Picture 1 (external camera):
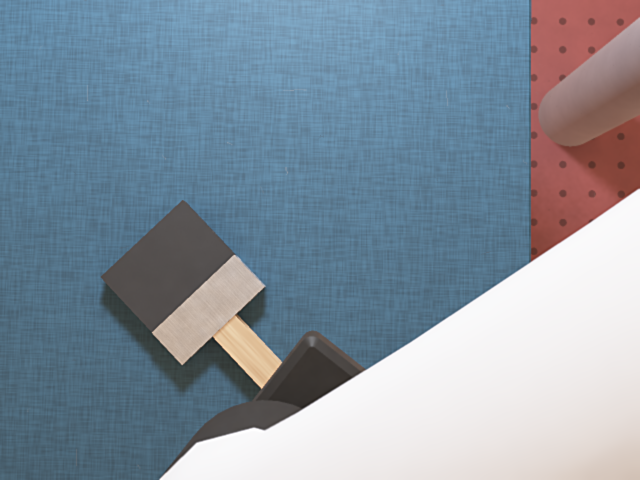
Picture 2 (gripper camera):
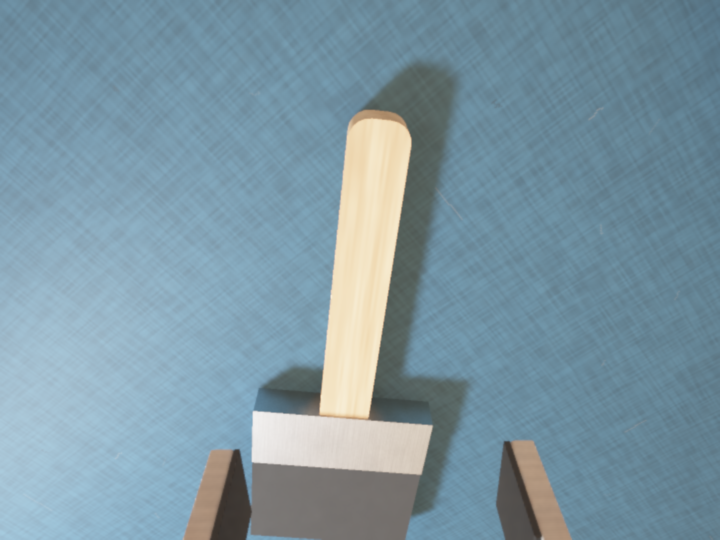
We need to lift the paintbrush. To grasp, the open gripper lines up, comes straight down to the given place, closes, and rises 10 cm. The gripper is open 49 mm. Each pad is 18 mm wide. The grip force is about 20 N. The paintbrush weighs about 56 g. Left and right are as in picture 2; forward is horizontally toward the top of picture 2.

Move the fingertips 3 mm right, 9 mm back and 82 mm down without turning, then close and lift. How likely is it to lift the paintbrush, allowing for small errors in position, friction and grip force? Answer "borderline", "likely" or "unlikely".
likely

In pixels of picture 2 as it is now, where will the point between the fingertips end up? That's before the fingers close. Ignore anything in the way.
(374, 297)

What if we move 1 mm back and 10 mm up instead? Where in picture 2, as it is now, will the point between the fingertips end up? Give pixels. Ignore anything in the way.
(373, 527)

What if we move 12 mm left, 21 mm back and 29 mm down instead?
(320, 445)
